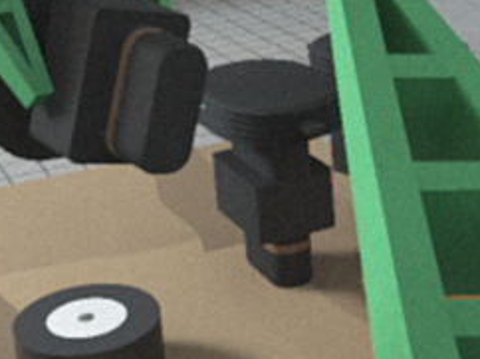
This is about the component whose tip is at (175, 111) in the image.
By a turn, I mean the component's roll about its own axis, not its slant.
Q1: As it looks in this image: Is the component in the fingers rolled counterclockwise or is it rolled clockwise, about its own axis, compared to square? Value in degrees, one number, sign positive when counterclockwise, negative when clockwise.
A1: -15

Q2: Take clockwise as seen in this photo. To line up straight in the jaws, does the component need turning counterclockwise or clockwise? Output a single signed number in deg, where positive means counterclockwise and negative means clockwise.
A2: 15

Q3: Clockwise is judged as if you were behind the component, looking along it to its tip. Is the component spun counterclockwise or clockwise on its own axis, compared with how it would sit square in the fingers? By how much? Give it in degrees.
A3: 15° counterclockwise
